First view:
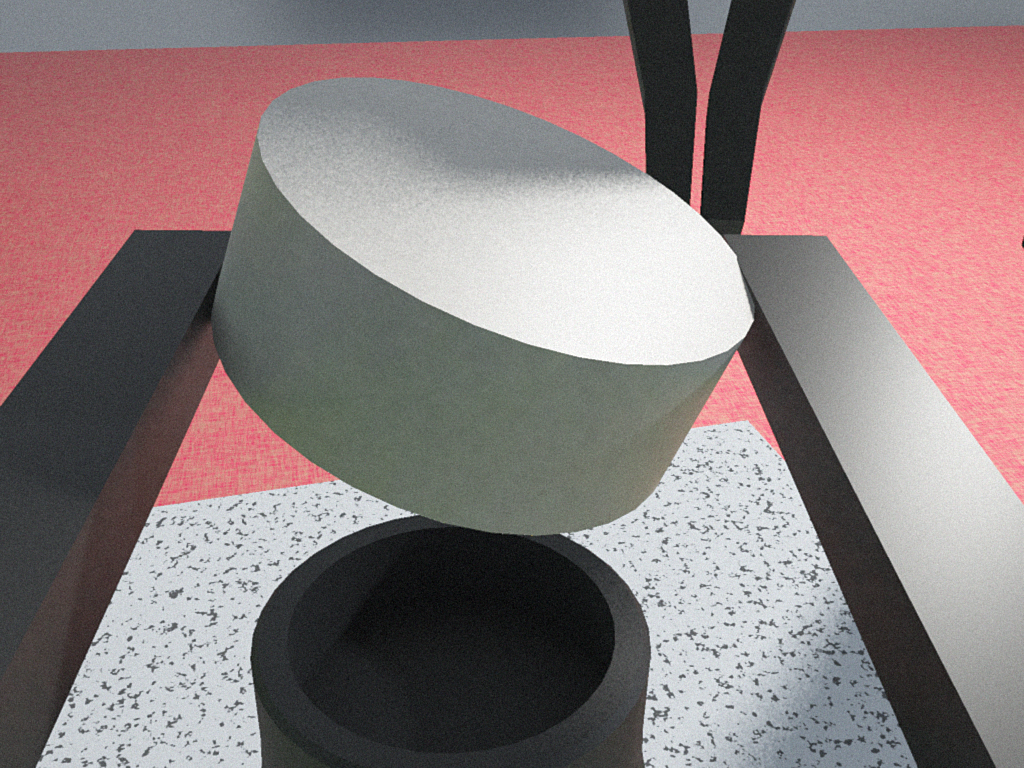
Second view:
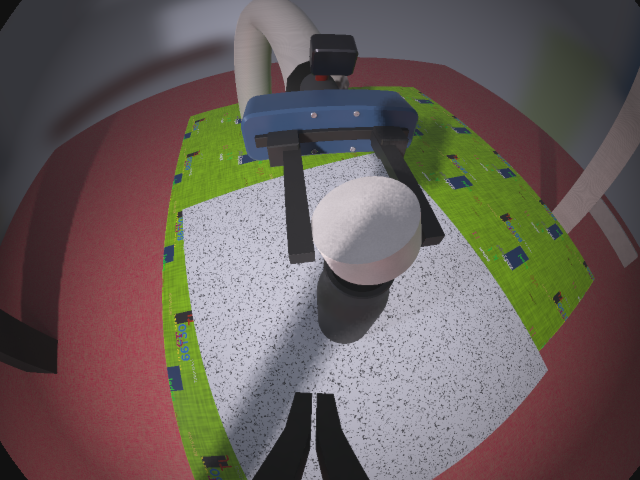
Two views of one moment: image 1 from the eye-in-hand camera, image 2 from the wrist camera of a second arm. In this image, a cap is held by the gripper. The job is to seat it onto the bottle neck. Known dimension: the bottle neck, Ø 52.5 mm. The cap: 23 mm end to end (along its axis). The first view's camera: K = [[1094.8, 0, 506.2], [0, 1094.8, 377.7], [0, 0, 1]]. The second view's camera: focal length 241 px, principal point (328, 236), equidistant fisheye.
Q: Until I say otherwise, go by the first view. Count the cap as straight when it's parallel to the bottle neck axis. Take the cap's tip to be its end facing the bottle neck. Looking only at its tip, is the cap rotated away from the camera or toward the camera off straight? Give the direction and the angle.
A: Away from the camera, 6°
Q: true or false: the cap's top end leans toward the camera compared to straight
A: true
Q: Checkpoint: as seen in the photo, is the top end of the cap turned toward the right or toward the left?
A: right
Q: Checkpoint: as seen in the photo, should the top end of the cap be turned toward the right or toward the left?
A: left
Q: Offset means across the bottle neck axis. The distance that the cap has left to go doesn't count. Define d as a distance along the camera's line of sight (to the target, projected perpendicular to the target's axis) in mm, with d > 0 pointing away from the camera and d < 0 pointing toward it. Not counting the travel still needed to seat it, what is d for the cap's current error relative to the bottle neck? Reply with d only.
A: 4.6
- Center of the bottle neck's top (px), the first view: (452, 625)
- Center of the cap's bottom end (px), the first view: (450, 364)
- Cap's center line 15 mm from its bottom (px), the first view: (493, 259)
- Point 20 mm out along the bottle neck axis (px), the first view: (450, 501)
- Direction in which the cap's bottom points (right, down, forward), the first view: [-0.35, 0.77, 0.53]
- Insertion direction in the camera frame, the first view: [-0.02, 0.87, 0.49]
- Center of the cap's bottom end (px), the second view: (371, 239)
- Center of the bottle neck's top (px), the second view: (361, 263)
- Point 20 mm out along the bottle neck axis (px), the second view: (365, 248)
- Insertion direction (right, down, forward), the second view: [-0.02, 0.58, 0.82]
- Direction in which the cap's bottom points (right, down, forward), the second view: [0.32, 0.58, 0.75]
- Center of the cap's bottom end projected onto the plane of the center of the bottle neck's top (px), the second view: (362, 269)
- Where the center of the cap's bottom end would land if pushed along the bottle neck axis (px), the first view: (453, 602)
